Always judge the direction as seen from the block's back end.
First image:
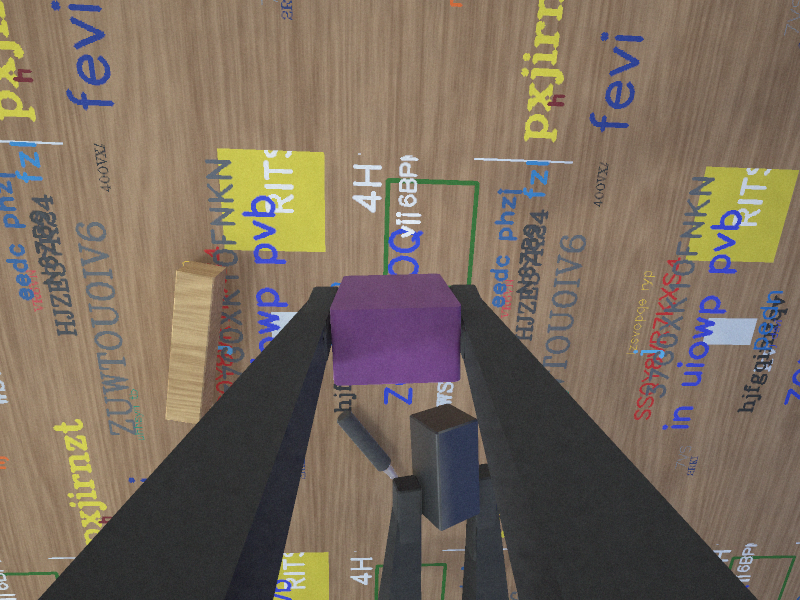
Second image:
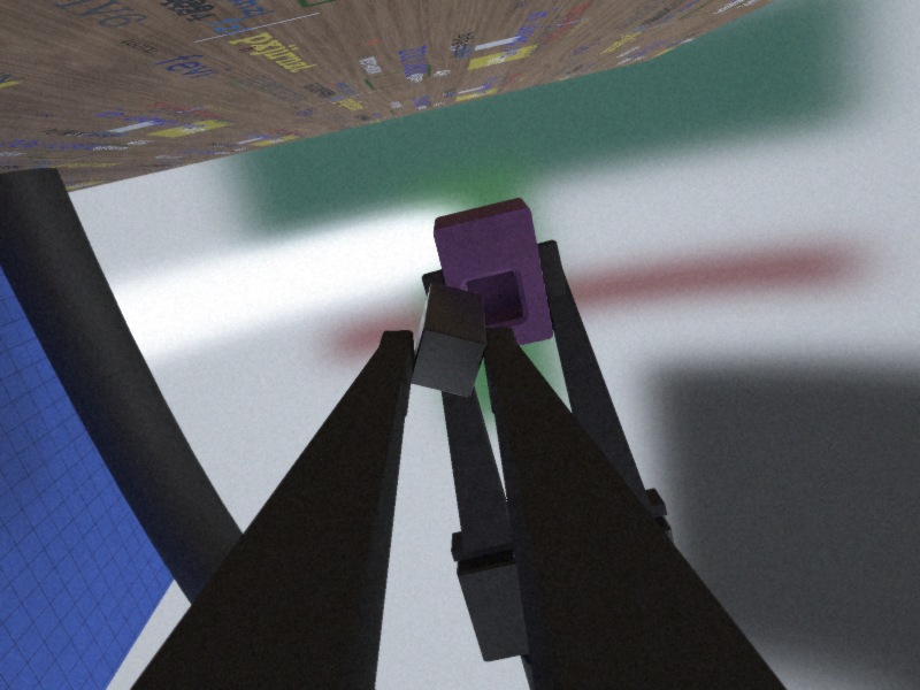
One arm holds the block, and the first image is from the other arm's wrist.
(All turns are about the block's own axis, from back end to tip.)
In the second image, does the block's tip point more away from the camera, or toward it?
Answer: Away
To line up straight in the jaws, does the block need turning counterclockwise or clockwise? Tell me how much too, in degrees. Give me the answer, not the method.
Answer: 16° counterclockwise
